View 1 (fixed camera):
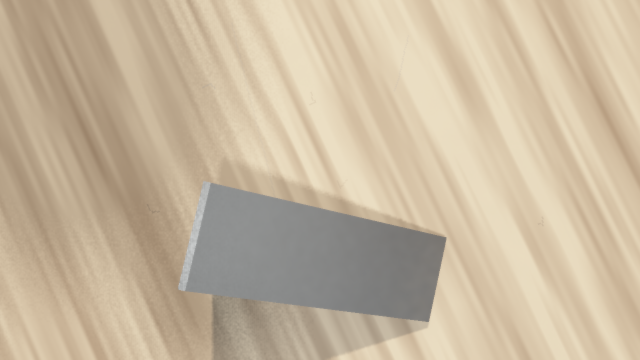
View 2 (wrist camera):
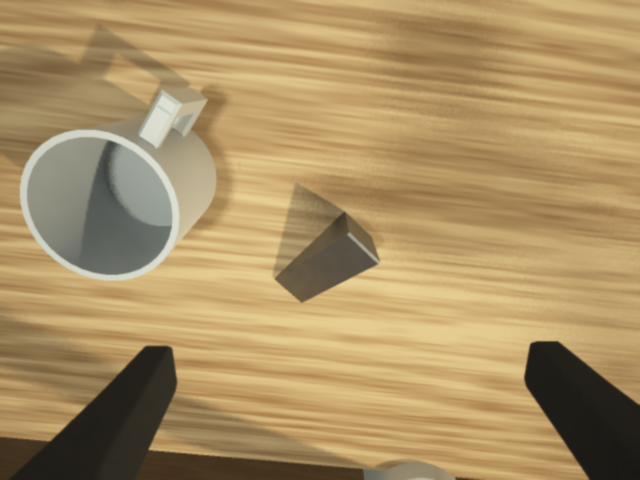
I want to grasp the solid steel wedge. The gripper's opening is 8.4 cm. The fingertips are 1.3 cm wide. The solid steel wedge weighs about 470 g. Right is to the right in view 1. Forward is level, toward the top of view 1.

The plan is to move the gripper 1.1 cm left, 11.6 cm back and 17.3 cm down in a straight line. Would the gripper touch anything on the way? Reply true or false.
false
